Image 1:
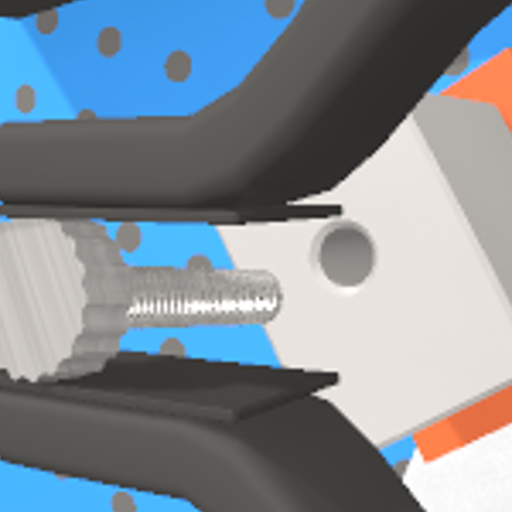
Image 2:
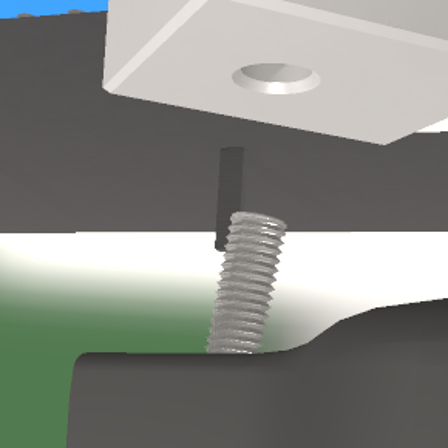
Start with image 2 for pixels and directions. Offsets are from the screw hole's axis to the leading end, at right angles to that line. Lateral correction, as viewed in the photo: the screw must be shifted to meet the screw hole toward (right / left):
Right
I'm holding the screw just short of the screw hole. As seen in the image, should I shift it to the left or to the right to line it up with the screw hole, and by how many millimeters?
To the right, 0.7 mm
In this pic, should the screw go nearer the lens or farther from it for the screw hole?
Nearer
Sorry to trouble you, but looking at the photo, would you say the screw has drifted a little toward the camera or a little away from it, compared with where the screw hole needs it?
away
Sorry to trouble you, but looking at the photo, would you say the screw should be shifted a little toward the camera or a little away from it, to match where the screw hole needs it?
toward
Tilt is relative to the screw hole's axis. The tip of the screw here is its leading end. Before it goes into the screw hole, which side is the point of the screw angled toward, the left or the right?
It's angled toward the right.
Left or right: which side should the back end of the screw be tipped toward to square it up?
Right
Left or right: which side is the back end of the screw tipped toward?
Left
